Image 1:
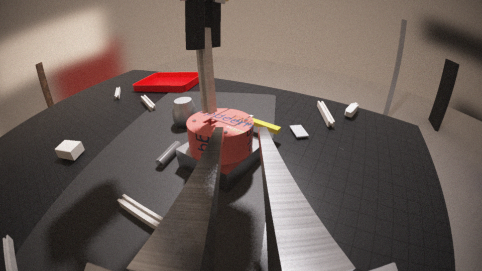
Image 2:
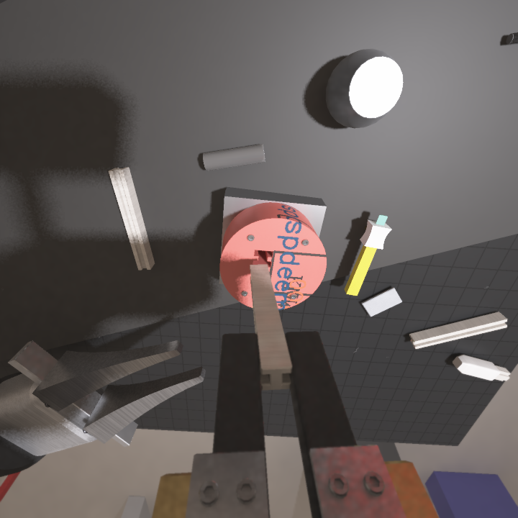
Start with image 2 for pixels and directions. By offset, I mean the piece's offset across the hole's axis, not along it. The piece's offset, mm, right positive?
-3 mm

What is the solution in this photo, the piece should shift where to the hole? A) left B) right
B

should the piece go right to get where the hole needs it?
yes

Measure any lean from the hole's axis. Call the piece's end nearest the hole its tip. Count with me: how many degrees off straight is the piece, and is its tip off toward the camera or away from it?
5 degrees, away from the camera.

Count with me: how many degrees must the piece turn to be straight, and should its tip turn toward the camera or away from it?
5 degrees, toward the camera.

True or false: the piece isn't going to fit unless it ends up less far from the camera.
True

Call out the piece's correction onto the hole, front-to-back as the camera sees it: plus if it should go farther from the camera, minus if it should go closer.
-2 mm

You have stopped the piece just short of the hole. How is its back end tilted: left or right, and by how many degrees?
Right, 2°

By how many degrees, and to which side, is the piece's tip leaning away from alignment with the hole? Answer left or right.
2 degrees, left
